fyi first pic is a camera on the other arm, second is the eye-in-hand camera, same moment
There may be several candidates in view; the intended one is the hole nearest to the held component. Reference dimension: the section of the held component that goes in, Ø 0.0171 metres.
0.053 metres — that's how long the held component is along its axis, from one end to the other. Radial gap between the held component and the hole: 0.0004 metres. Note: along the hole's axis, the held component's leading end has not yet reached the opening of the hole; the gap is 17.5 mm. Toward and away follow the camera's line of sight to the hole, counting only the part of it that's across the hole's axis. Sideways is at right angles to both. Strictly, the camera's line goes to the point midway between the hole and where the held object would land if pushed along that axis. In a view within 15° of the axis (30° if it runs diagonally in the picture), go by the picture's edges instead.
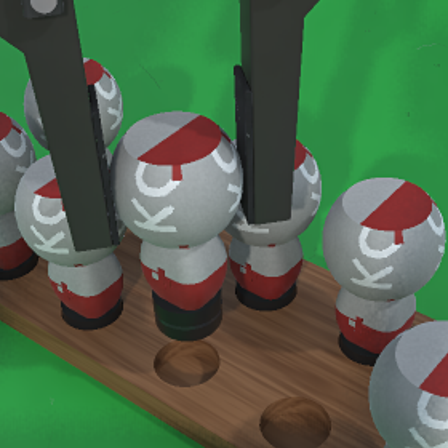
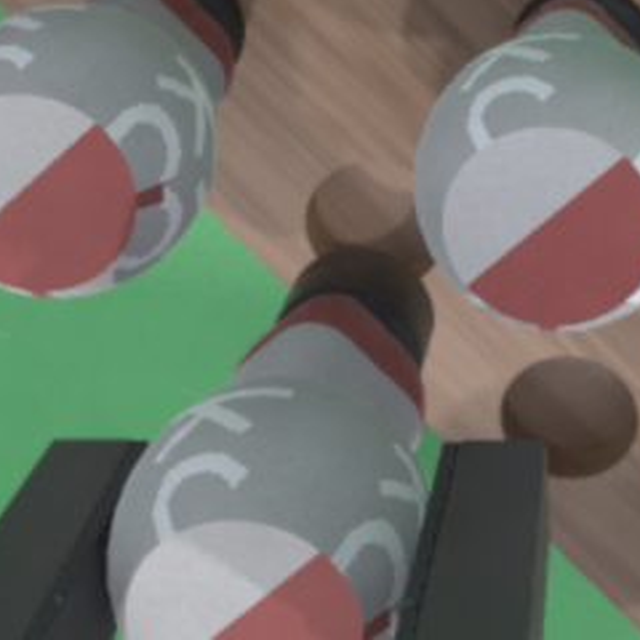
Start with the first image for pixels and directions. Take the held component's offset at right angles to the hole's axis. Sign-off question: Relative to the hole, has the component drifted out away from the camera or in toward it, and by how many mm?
In toward the camera, 2 mm
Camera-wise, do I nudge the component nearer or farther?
farther
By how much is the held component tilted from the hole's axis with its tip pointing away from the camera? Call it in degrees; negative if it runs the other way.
0.0
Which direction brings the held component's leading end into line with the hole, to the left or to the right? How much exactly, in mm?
Left, 2 mm
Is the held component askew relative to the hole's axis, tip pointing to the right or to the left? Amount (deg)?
0.0 degrees
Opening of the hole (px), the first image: (186, 362)
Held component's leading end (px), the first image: (189, 318)
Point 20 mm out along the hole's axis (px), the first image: (181, 307)
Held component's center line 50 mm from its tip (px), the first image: (173, 150)
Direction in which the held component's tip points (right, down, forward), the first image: [0.05, 0.71, 0.71]
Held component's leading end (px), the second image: (362, 310)
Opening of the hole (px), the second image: (375, 226)
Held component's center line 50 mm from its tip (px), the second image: (253, 601)
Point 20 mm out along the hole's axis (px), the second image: (343, 308)
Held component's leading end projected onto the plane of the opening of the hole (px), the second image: (388, 239)
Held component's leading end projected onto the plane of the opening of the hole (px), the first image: (193, 365)
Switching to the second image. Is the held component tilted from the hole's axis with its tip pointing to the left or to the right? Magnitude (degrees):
0.0 degrees
